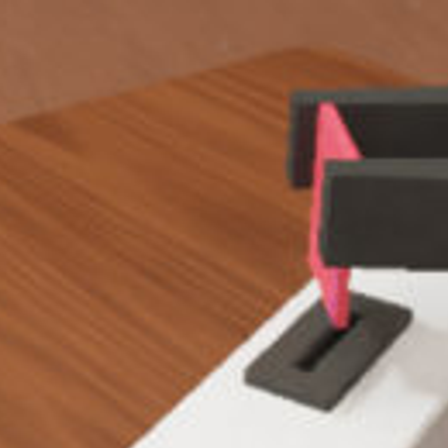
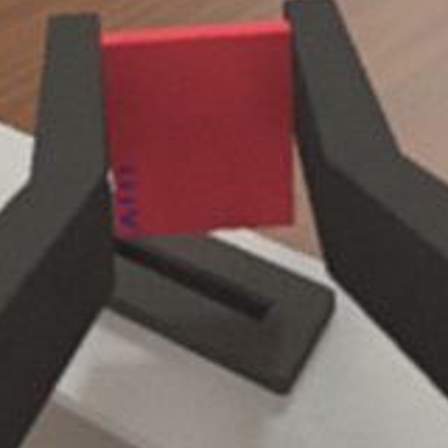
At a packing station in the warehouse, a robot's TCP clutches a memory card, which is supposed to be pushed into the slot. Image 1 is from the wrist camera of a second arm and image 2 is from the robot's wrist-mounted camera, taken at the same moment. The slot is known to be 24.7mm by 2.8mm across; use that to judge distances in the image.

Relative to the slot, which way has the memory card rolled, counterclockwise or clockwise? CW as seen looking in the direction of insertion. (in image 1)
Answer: Counterclockwise
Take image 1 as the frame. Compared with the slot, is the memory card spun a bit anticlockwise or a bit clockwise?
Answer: anticlockwise
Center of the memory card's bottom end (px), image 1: [326, 293]
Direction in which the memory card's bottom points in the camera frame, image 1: [0.03, 0.93, 0.35]
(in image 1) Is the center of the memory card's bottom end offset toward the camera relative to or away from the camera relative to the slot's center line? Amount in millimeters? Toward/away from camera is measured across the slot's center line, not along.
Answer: 3.1 mm away
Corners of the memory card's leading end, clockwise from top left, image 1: [308, 261], [320, 261], [346, 327], [334, 327]
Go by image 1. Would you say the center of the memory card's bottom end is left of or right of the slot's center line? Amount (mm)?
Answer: 1.3 mm left
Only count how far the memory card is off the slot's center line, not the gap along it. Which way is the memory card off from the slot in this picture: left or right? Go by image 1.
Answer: left
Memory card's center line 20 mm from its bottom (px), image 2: [199, 108]
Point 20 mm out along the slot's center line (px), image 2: [176, 157]
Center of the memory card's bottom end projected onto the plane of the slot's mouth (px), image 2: [207, 268]
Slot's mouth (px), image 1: [330, 337]
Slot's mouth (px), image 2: [183, 273]
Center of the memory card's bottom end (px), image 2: [205, 227]
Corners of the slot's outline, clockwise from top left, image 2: [113, 231], [270, 304], [260, 319], [103, 245]
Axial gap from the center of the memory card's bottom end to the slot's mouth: 7.3 mm
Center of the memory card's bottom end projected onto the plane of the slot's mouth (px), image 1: [324, 328]
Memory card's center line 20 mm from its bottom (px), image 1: [334, 193]
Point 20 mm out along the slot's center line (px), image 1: [338, 238]
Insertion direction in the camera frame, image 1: [0.03, 0.93, 0.35]
